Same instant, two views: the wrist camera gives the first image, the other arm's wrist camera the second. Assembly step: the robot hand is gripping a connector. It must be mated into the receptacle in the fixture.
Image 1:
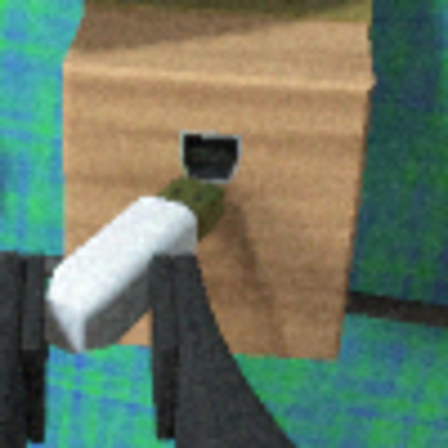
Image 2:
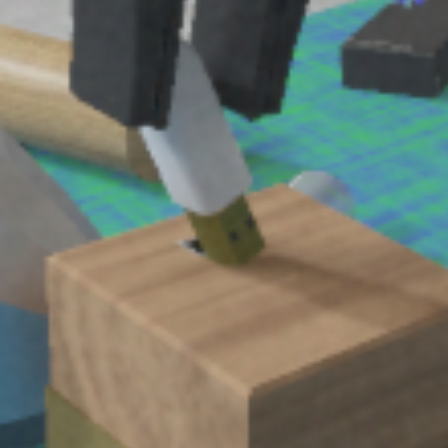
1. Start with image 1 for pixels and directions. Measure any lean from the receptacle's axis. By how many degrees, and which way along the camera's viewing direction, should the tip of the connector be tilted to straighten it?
2° toward the camera
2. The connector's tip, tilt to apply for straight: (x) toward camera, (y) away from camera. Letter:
x
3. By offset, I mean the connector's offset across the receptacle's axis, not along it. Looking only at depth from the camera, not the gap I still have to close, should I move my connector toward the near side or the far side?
Toward the near side.
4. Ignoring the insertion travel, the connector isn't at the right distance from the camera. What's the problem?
It's too far from the camera.
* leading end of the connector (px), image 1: [201, 201]
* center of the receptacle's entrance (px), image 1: [209, 157]
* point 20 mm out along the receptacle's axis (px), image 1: [199, 227]
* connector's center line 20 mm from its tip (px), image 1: [140, 257]
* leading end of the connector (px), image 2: [240, 251]
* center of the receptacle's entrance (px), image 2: [218, 244]
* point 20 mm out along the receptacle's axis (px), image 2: [217, 128]
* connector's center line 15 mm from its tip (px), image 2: [206, 175]
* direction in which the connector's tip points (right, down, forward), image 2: [0.29, 0.82, 0.49]
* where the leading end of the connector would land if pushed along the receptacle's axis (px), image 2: [240, 261]
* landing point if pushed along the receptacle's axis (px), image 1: [202, 195]
